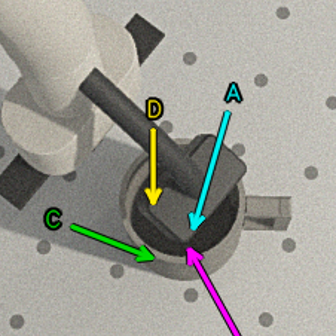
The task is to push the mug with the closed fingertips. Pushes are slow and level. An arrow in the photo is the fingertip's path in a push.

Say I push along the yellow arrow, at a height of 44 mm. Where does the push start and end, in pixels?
From (153, 130) to (153, 202)

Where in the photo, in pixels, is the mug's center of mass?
(194, 214)

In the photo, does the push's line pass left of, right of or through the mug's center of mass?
Left of it

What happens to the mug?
It slides, and turns counterclockwise by about 40° (seen from above).
